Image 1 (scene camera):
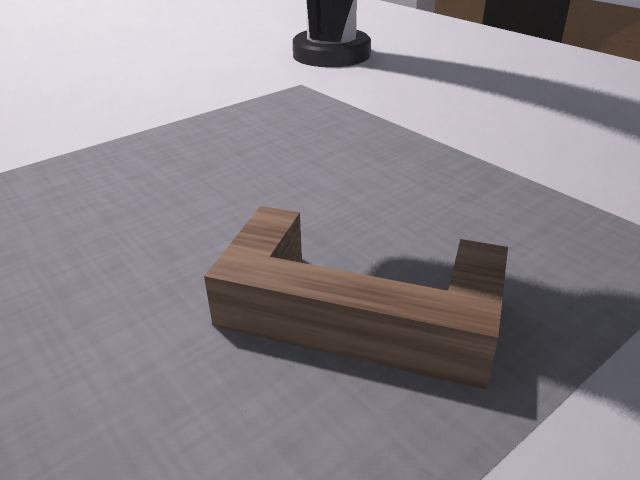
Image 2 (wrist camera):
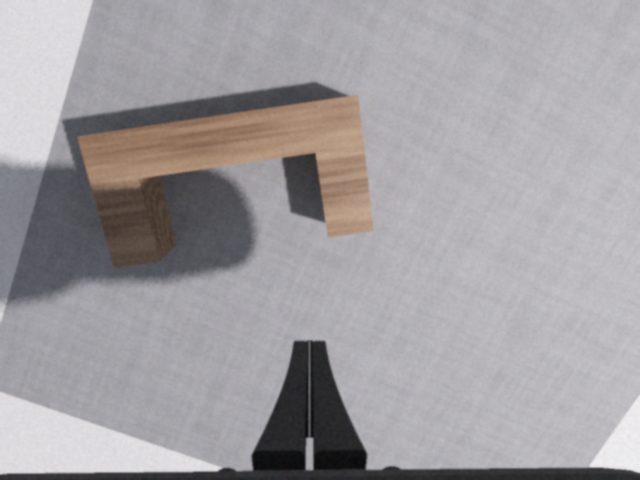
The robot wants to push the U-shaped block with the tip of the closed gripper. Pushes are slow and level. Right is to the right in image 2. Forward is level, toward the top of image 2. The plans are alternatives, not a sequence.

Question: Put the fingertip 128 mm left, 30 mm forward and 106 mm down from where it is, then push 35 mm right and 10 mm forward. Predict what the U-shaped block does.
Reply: It slides along with almost no turn.

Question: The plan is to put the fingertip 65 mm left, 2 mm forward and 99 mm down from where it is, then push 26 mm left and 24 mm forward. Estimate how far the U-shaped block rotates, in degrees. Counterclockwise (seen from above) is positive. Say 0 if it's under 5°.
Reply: -16

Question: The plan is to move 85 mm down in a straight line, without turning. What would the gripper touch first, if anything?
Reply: Nothing

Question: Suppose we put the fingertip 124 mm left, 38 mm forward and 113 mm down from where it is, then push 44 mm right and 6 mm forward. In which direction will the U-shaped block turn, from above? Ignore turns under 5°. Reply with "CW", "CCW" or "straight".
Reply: straight

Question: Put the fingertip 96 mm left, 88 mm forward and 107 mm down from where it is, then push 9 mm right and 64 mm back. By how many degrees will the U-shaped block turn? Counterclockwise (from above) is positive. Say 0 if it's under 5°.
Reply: 36

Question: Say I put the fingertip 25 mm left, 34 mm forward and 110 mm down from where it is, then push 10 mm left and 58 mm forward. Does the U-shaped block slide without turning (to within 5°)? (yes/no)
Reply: no

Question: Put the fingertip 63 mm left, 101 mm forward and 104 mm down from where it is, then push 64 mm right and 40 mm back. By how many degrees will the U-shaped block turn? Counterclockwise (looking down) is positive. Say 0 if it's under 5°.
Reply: -22

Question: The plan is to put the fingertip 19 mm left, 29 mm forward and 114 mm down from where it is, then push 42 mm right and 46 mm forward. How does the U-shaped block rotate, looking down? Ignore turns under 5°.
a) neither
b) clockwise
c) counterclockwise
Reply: c

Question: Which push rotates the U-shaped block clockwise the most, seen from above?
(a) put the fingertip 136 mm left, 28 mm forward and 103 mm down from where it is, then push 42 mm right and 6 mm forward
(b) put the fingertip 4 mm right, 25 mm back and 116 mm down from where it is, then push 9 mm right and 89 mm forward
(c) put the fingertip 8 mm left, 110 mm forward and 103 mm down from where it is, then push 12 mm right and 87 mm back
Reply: (c)

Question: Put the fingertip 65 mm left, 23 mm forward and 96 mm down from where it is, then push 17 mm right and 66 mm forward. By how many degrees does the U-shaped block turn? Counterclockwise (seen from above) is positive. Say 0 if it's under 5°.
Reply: -34

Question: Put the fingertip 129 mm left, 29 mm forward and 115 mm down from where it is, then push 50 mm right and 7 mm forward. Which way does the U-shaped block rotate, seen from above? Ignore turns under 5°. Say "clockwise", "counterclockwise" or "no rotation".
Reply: no rotation

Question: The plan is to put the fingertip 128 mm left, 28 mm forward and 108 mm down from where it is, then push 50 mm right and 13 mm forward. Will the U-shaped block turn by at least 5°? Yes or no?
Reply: No
